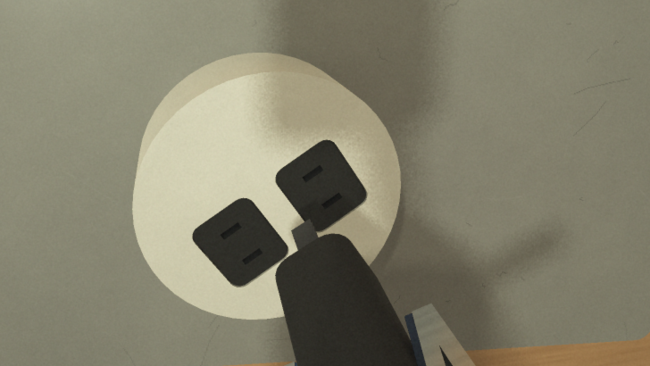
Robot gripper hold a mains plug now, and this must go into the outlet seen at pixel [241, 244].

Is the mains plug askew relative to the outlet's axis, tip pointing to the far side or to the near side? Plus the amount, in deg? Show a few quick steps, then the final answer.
If it were straight, the mains plug would be seen about 35° from end-on
It's seen about 38° from end-on
Its tail end leans 38 - 35 = 3° to the far side, so its tip points to the near side
Final answer: Near side, 3°

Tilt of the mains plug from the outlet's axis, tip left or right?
Right

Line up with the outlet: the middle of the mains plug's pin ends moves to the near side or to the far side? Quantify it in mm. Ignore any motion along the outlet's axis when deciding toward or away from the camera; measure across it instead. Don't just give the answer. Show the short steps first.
Tip at (312, 239), outlet at (241, 244)
Gap along the axis ≈ 22.9 mm
Pushed straight in, it lands at (294, 204)
Its miss has a component of 18.0 px to the near side
Scale that way ≈ 2.6 px/mm
Offset = 18.0 / 2.6 = 6.9 mm
Final answer: Far side, 6.9 mm
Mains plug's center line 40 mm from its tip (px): (355, 348)
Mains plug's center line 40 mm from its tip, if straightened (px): (360, 335)
